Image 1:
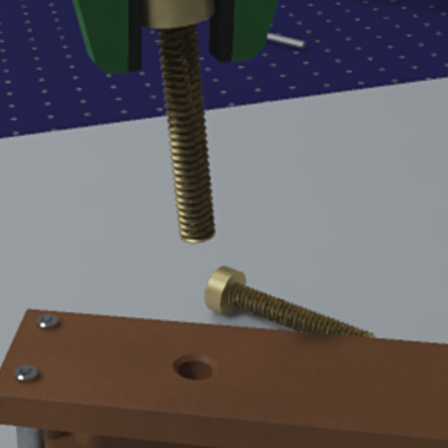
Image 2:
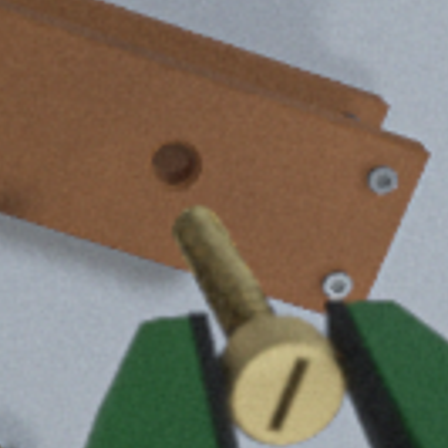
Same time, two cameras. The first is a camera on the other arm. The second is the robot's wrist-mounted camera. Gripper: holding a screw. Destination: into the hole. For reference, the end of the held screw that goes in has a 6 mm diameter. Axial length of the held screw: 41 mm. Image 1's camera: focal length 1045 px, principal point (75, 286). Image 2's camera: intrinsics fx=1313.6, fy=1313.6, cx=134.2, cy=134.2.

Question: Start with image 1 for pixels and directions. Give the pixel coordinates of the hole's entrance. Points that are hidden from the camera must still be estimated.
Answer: (195, 366)
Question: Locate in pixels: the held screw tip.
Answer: (197, 235)
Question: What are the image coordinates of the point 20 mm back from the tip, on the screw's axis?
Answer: (186, 119)
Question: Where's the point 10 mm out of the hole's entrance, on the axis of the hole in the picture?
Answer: (197, 318)
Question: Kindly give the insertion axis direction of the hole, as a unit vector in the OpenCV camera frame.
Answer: [0.03, 0.86, 0.51]
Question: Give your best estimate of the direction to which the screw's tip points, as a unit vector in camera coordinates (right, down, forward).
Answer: [0.15, 0.85, 0.50]
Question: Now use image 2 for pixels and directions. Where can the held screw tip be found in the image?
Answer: (195, 227)
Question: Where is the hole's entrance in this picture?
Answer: (173, 165)
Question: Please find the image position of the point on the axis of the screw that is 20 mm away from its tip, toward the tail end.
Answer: (234, 297)
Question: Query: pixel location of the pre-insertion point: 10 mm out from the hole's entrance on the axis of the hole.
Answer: (179, 189)
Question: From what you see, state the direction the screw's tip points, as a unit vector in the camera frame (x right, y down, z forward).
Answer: [-0.16, -0.30, 0.94]
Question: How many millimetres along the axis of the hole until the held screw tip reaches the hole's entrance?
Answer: 26.4 mm
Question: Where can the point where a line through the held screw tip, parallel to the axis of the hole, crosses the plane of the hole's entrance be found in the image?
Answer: (178, 160)
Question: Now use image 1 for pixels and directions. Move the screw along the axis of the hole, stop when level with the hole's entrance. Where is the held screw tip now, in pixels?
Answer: (192, 369)
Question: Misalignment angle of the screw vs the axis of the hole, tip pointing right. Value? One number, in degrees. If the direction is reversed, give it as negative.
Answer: 7
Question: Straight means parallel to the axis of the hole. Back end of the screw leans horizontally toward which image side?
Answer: Left
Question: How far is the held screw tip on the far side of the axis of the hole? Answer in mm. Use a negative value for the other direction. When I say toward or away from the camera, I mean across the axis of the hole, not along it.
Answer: -0.9
